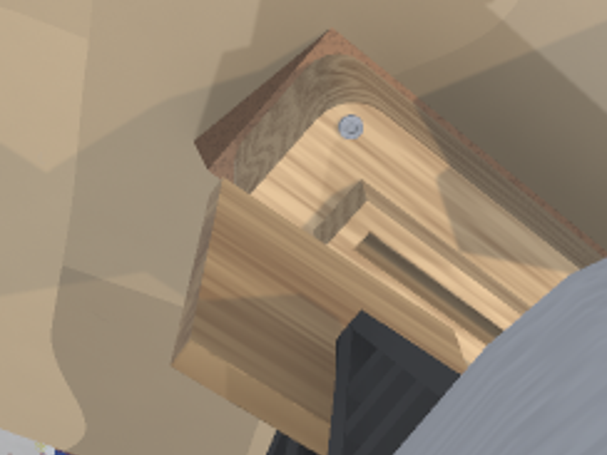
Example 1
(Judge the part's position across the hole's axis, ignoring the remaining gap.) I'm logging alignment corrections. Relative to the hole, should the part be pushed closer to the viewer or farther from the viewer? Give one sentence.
It should be pushed farther from the viewer.
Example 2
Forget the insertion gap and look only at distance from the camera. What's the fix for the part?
Move it away from the camera.
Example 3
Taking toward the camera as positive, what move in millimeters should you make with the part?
-20.0 mm
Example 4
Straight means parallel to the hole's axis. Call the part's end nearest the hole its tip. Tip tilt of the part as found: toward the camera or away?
As found, the tip is tilted 7° away from the camera.
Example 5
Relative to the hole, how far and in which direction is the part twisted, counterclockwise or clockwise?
It's twisted 4° counterclockwise.
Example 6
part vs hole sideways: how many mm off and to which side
19.0 mm, left
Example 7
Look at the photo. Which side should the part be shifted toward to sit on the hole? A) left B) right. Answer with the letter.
B
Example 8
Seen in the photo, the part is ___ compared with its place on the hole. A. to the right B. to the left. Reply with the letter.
B
